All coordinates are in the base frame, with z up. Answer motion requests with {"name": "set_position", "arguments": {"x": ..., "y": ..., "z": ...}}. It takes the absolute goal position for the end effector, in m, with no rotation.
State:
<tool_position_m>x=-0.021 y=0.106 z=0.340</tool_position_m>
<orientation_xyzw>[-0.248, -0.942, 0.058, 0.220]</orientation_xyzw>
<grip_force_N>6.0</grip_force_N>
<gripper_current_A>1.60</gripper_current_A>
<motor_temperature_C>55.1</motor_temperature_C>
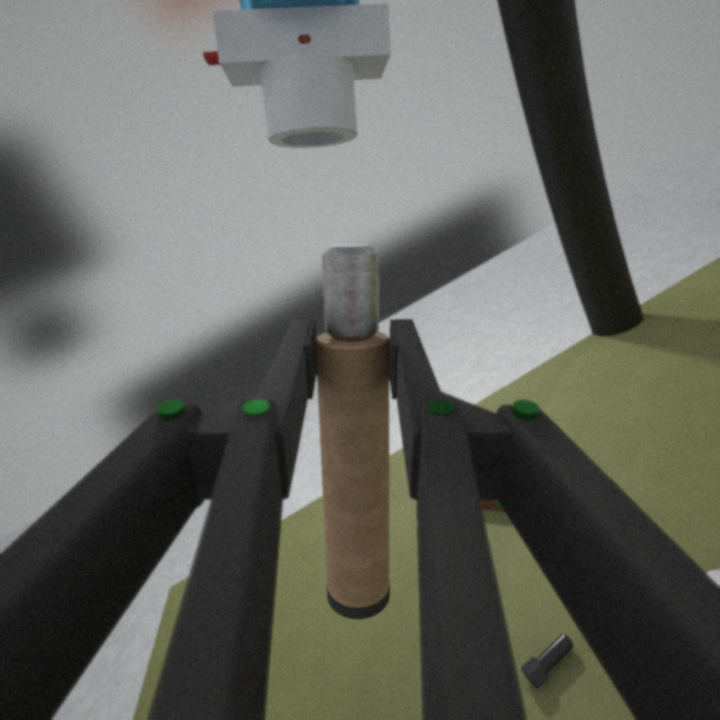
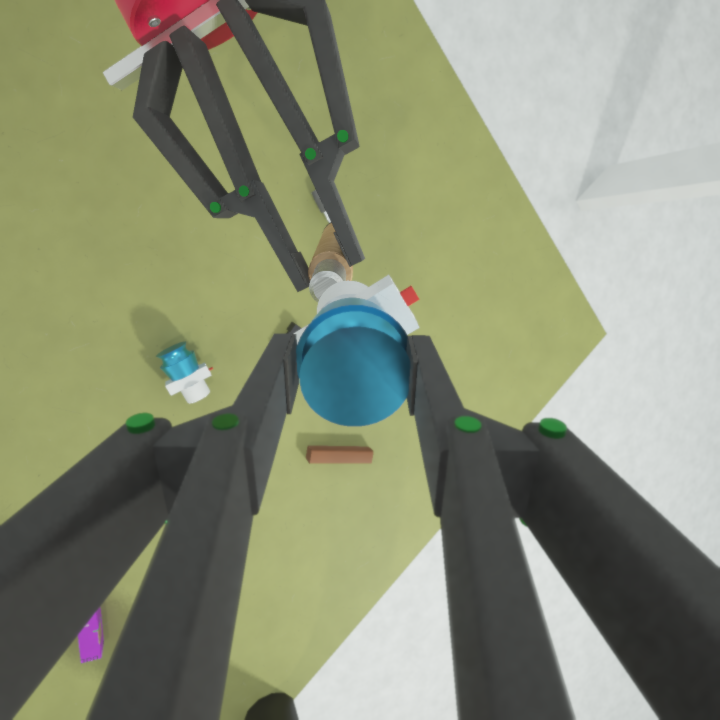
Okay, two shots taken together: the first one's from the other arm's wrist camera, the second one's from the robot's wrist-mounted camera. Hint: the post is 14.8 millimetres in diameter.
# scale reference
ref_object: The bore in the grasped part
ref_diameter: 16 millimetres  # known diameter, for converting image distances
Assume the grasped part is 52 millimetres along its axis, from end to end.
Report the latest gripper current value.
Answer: 1.60 A
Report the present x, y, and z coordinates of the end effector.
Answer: x=-0.021 y=0.106 z=0.340
